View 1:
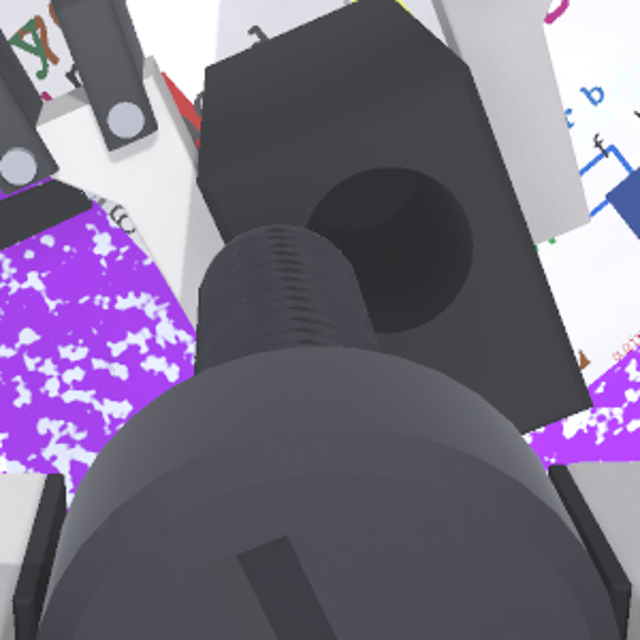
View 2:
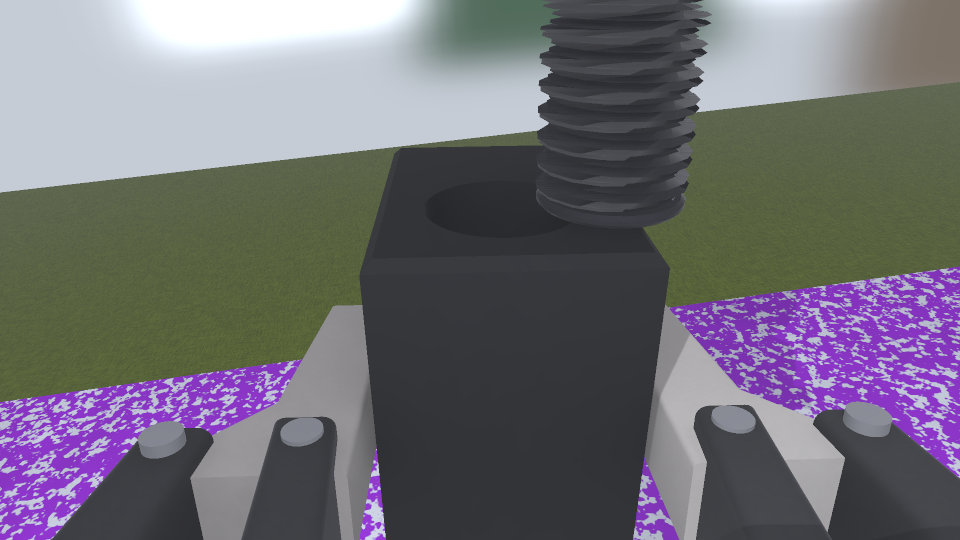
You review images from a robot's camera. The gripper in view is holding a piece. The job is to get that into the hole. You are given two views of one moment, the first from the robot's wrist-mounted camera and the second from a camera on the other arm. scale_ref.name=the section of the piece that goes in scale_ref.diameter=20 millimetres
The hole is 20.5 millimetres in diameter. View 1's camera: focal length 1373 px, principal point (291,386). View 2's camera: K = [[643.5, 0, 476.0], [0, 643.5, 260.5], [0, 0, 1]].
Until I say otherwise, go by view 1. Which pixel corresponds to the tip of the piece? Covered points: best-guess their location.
(279,301)
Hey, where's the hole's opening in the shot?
(387,252)
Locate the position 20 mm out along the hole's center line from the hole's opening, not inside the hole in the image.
(408,304)
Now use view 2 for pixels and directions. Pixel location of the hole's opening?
(501,206)
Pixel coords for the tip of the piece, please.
(608,201)
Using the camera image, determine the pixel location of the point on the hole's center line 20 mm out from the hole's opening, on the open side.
(502,47)
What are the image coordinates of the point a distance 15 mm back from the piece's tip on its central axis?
(618,86)
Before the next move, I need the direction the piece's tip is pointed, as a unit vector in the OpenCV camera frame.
[0.01, 0.90, 0.44]
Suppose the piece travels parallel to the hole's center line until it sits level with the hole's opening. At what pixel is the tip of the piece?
(608,202)
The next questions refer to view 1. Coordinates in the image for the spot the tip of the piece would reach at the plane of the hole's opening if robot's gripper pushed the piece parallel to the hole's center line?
(279,301)
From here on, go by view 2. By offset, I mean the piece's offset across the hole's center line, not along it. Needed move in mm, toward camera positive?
2.6 mm
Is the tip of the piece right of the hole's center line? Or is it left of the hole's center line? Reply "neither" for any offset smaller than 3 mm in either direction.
right
